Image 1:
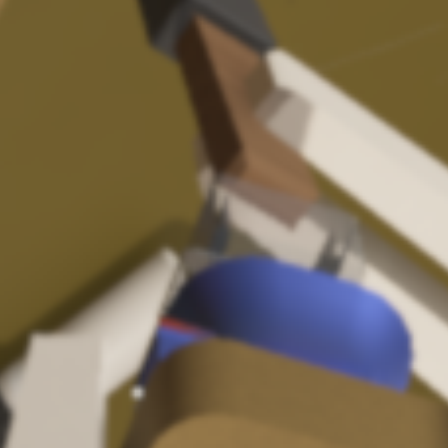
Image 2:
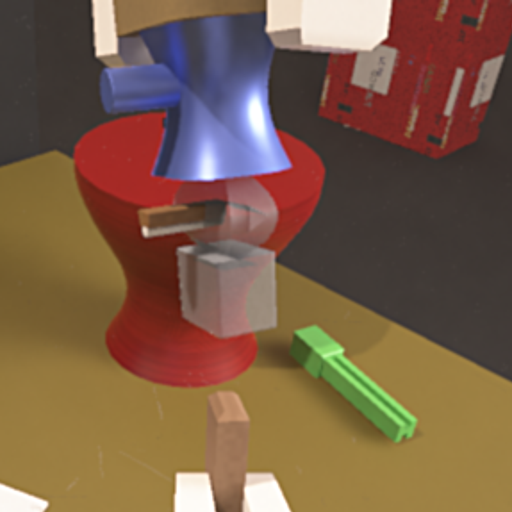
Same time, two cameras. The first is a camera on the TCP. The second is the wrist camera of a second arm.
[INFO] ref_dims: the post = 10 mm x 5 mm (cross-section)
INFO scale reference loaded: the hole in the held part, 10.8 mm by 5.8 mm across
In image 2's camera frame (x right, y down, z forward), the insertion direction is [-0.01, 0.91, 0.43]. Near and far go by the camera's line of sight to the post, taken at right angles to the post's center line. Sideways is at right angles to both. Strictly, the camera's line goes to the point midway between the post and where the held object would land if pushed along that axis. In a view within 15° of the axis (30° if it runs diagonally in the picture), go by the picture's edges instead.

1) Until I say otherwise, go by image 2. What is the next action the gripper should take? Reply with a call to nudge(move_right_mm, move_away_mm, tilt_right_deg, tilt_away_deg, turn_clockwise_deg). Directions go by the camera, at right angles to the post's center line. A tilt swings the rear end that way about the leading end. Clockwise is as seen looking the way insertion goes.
nudge(0.7, -2.1, 6, -1, 16)
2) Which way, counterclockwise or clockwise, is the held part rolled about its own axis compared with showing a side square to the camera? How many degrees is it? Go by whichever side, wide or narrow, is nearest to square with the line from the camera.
24.5 degrees counterclockwise
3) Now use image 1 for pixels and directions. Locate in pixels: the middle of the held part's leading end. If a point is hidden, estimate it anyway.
[269, 234]
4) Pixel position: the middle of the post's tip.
[270, 194]
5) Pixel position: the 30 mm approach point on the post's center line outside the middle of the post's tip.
[319, 325]
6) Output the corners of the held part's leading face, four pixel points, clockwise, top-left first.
[215, 170], [356, 214], [321, 296], [182, 253]
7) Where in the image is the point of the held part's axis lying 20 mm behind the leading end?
[281, 339]
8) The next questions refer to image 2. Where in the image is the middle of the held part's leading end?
[228, 322]
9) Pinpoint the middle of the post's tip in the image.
[228, 400]
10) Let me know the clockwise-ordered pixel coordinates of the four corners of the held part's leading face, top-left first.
[181, 317], [235, 307], [278, 327], [219, 339]
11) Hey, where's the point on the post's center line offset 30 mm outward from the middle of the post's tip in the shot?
[238, 207]
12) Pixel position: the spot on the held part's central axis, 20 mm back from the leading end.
[220, 189]
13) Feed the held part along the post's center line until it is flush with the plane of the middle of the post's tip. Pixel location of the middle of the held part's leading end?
[224, 395]
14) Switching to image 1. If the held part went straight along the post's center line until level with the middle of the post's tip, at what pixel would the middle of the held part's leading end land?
[252, 186]
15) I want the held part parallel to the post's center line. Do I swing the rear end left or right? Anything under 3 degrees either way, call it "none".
right
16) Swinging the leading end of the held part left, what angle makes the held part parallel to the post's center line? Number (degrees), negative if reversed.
6.0
